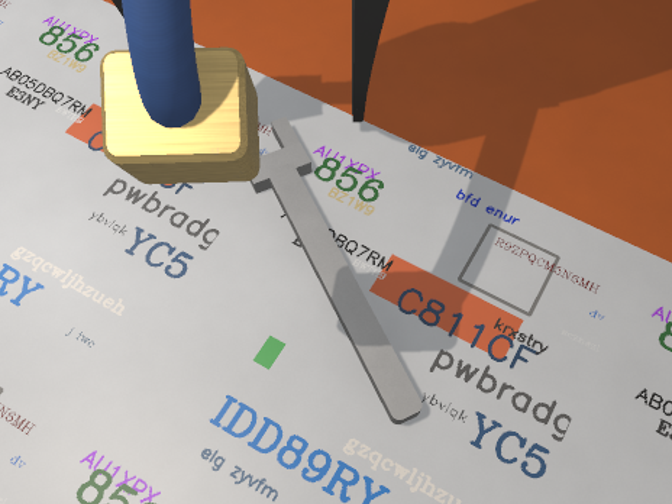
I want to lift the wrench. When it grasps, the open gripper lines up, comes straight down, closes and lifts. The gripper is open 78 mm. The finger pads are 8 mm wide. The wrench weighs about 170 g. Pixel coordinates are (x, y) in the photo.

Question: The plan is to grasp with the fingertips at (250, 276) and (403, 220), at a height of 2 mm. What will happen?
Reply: It's held firmly, and lifts cleanly.
